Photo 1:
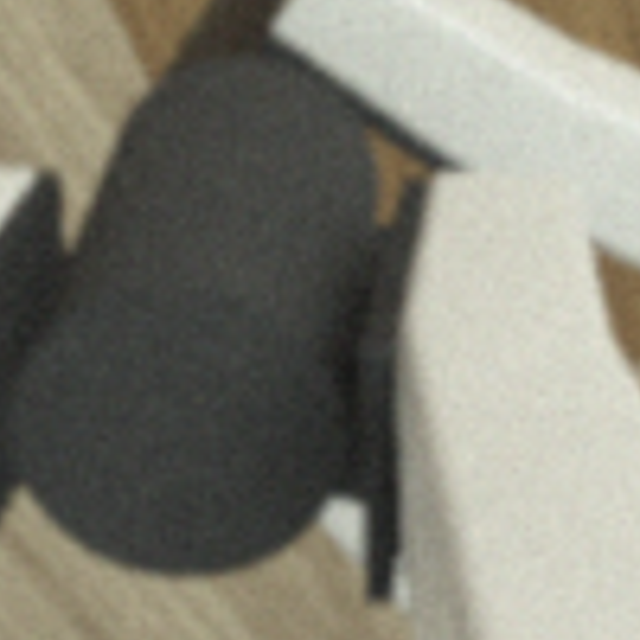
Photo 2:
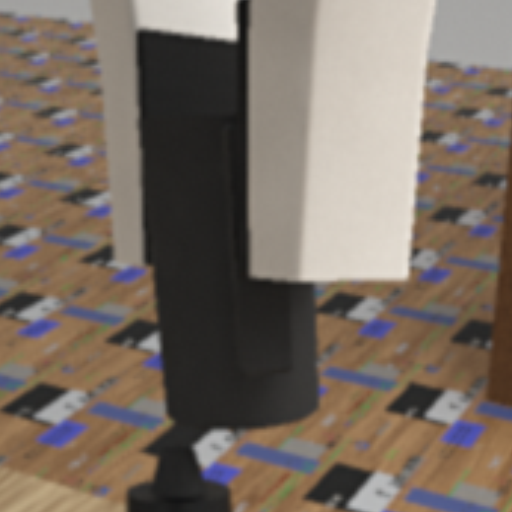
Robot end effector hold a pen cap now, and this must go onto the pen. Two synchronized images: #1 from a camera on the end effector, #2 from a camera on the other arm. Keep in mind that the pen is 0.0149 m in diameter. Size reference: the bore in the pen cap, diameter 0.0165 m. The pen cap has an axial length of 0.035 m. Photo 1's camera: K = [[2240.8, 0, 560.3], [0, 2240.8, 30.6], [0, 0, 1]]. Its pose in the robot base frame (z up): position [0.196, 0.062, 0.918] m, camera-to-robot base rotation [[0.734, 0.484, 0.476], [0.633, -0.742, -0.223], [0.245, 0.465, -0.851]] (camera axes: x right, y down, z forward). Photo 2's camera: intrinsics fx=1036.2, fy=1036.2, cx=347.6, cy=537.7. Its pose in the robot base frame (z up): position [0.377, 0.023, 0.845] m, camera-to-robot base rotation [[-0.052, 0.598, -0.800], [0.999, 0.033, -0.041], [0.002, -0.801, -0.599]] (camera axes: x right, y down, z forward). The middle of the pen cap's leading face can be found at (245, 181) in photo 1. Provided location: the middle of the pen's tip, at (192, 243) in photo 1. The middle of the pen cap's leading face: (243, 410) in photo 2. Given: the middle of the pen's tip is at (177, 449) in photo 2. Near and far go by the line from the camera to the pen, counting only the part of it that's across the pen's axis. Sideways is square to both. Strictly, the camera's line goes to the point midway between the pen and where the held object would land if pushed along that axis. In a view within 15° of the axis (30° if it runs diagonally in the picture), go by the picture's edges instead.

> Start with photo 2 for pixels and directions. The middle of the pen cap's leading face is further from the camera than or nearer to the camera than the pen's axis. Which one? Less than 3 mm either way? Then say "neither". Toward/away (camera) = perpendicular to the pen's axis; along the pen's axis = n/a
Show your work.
Photo 2: leading end at (243, 410), pen at (177, 449)
Photo 1: leading end at (245, 181), pen at (192, 243)
Let g be the gap along the axis, d the offset away from photo 2's camera, and s the offset to the right in photo 2
s ≈ 8.5 mm
In photo 2 it looks 4.9 mm out along the axis: 0.98 g + 0.21 d - 0.01 s = 4.9
In photo 1 it looks 1.5 mm across the axis (right is positive): -1.0 d + 0.04 s = 1.5
Solving: g = 5.3 mm, d = -1.2 mm
So: neither
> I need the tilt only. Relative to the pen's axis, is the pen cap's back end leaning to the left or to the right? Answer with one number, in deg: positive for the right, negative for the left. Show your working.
Leading end at (243, 410)
30 mm back along its center line: (226, 161)
If it were straight, that would be at (241, 161)
The difference has a component of 15.2 px to the left
At about 8.5 px/mm, that's 15.2 / 8.5 = 1.8 mm
Its back end leans asin(1.8 / 30) = 3° that way, so its leading end points to the right
So: -3
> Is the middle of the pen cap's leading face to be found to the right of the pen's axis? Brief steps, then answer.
Leading end at (243, 410), pen at (177, 449)
Gap along the axis ≈ 5.3 mm
Pushed straight on, it lands at (244, 450)
Its miss has a component of 66.3 px to the right
Scale that way ≈ 7.79 px/mm
Offset = 66.3 / 7.79 = 8.5 mm
So: yes
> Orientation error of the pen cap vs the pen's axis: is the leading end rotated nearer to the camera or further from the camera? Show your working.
If it were straight, the pen cap would be seen about 80° from end-on
It's seen about 75° from end-on
Its back end leans 80 - 75 = 5° nearer to the camera, so its leading end points further from the camera
So: further
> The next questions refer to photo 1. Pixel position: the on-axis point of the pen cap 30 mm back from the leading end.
(190, 392)
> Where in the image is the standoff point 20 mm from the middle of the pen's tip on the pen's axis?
(139, 352)
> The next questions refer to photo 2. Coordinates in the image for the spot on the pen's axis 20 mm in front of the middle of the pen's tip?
(173, 291)
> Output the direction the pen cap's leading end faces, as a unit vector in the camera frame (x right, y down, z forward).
[0.03, 0.93, 0.37]
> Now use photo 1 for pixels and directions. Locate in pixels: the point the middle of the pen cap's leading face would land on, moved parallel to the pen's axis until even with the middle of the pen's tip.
(256, 158)
